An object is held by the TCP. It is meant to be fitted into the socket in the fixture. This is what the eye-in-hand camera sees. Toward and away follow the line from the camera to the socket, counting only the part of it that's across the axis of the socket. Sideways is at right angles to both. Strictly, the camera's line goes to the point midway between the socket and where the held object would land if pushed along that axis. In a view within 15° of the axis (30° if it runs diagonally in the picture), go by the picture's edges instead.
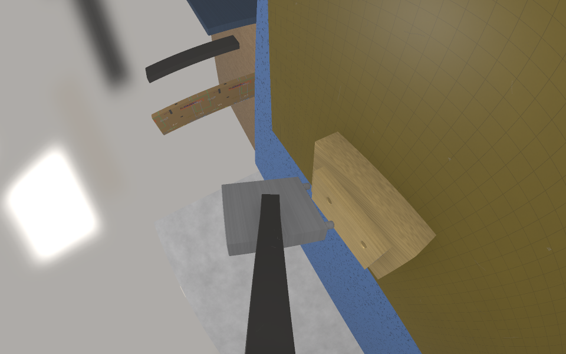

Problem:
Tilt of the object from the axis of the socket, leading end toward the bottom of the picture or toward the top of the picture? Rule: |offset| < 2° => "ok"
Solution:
down
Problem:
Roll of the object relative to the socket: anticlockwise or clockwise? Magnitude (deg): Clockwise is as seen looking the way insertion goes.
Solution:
16° anticlockwise
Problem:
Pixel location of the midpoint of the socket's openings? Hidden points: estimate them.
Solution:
(345, 222)
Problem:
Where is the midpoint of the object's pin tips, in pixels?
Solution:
(320, 203)
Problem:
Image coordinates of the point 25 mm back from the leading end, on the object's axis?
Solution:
(287, 208)
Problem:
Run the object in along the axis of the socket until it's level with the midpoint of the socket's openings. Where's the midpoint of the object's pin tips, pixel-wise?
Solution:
(332, 196)
